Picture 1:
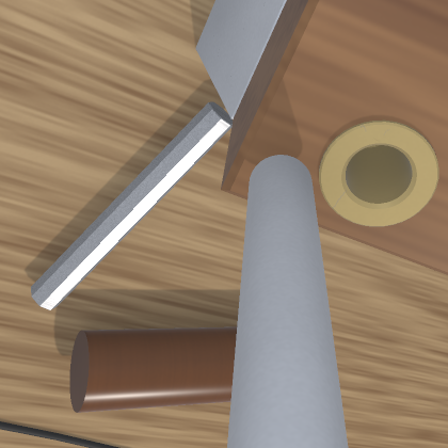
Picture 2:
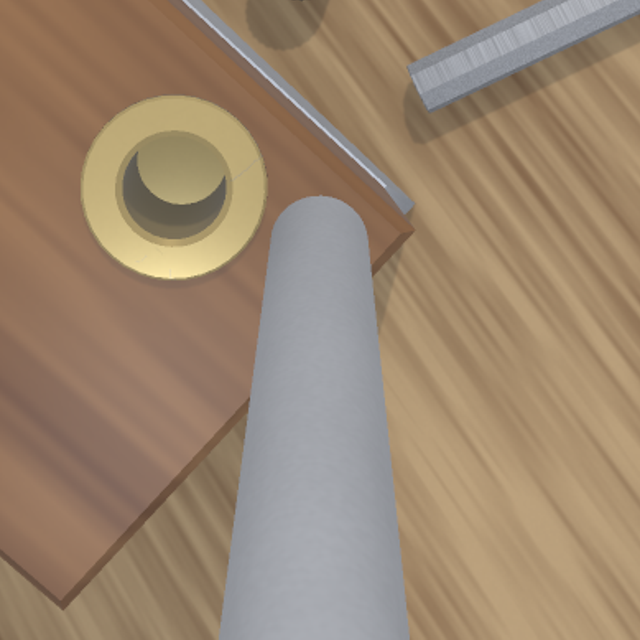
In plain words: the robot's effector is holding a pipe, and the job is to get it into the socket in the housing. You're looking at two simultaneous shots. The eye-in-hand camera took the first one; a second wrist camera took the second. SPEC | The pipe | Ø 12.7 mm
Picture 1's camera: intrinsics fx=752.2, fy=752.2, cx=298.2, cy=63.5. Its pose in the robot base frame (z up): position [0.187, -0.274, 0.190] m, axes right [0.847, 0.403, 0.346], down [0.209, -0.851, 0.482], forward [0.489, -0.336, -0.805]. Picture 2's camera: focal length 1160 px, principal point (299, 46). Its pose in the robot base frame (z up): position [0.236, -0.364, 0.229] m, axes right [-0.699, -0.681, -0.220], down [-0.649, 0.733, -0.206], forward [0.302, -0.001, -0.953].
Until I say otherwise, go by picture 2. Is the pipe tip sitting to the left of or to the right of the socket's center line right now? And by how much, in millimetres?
18.9 mm right
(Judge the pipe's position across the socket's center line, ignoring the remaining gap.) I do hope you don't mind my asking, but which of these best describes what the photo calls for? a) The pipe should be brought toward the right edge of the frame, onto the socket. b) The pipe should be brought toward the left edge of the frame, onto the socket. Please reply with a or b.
b
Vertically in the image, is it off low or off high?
Low
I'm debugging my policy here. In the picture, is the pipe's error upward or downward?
Downward
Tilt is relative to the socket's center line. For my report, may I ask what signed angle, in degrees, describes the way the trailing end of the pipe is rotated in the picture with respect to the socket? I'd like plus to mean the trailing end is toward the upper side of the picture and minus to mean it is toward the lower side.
-7.7°
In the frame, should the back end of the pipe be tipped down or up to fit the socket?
up
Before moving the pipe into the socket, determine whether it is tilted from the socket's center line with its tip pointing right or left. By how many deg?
4.5° right
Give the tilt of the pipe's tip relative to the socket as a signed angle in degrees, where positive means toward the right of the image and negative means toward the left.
+4.5°
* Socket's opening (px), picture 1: (379, 176)
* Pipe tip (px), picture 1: (280, 184)
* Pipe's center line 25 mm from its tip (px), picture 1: (282, 241)
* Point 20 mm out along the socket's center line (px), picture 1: (390, 233)
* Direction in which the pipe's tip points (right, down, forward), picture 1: [-0.03, -0.22, 0.97]
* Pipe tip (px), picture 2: (319, 242)
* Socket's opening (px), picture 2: (174, 188)
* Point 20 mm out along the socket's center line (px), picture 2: (165, 219)
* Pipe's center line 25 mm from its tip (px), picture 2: (318, 323)
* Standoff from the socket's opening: 3.1 mm
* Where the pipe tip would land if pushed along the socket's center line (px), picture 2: (317, 237)
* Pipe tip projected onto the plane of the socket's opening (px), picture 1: (280, 176)
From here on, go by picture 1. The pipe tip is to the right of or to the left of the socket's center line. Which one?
Left
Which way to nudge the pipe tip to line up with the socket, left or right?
Right
